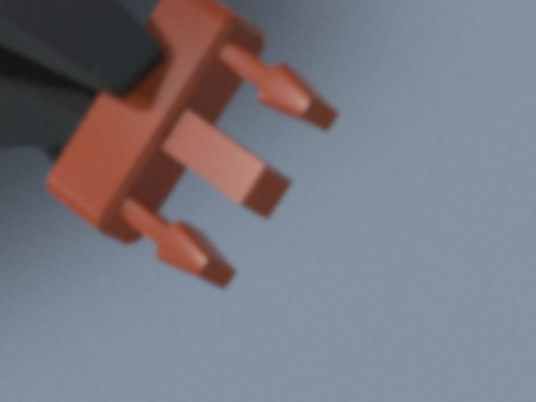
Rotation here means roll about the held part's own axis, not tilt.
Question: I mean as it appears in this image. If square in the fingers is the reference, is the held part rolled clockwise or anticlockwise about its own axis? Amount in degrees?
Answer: Anticlockwise, 19°
